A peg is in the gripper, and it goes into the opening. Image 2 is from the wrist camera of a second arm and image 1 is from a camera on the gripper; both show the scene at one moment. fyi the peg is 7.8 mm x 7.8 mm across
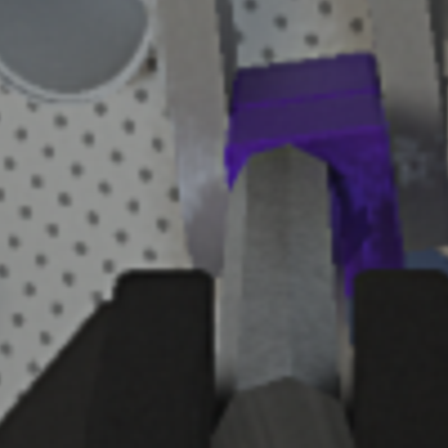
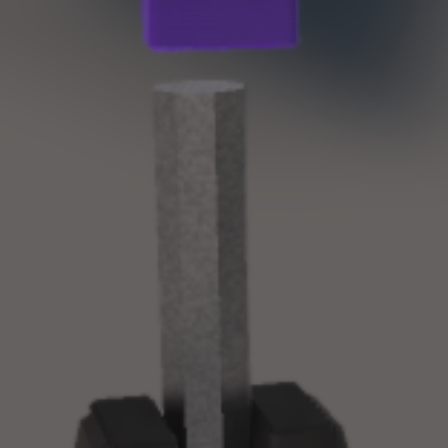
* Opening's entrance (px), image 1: (315, 219)
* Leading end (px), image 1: (283, 198)
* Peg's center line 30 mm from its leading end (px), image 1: (283, 388)
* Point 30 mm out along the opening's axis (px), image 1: (319, 384)
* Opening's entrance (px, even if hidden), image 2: (218, 45)
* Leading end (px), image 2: (199, 86)
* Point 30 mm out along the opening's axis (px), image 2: (227, 369)
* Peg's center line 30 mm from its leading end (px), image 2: (207, 409)
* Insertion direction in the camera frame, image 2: [-0.02, -1.00, -0.02]
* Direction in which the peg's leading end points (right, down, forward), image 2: [-0.02, -1.00, -0.07]
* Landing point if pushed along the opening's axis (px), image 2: (198, 48)
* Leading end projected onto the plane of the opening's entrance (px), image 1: (284, 184)
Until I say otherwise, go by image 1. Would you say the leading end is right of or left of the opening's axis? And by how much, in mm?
Left, 2.5 mm
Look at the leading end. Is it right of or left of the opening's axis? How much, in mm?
Left, 2.5 mm
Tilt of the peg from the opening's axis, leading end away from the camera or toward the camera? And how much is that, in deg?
Toward, 3 degrees
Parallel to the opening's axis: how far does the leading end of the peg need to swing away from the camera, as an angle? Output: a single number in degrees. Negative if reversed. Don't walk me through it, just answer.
3
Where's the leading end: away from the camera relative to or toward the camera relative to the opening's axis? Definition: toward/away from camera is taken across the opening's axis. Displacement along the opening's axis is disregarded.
Toward
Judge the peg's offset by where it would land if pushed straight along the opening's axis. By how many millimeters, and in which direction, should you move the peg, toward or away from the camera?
2.7 mm away from the camera
